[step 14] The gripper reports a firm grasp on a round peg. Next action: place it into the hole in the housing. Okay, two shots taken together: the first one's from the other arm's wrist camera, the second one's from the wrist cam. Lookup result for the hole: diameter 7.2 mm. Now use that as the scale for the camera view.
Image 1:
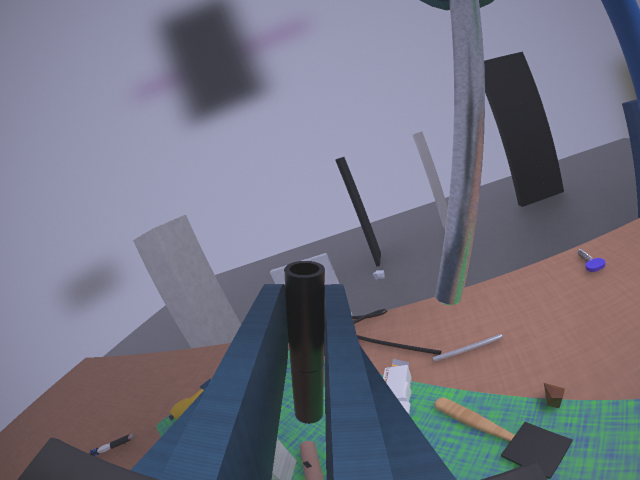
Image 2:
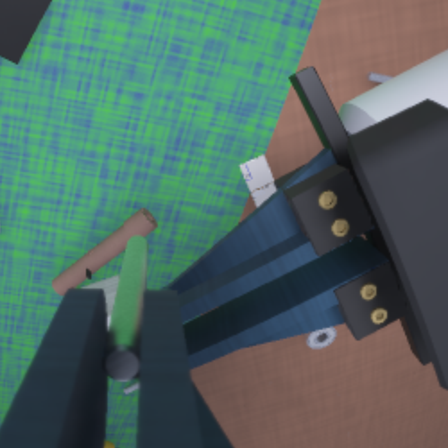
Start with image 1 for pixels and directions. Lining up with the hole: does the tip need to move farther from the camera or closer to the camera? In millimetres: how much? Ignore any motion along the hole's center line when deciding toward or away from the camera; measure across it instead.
10 mm farther
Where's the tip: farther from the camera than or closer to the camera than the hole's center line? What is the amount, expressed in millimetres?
10 mm closer
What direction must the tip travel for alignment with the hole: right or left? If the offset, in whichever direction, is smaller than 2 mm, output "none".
left
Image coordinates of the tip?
(447, 299)
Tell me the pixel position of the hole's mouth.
(304, 268)
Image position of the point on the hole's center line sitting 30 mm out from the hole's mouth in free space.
(302, 139)
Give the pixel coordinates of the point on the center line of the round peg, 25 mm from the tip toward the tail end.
(466, 174)
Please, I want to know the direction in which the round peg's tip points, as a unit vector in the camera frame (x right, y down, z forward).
[0.00, 0.95, 0.33]
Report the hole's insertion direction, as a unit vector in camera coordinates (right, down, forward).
[0.00, 0.95, 0.33]
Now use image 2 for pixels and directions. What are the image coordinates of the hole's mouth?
(138, 363)
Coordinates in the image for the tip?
(137, 245)
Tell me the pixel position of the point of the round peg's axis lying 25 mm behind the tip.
(134, 271)
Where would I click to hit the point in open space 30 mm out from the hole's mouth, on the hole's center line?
(135, 420)
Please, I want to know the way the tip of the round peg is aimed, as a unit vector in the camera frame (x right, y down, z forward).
[-0.01, -0.17, 0.99]
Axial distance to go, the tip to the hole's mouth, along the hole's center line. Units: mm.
0 mm
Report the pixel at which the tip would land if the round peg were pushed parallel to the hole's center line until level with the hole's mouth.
(137, 245)
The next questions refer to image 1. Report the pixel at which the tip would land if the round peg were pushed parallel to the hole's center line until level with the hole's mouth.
(447, 300)
